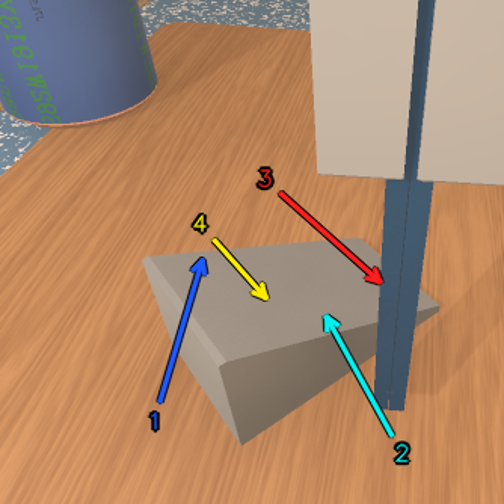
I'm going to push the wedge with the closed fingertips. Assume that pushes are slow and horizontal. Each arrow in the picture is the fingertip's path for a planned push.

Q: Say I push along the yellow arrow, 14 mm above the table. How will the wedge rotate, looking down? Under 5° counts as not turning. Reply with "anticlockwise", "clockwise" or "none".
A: none
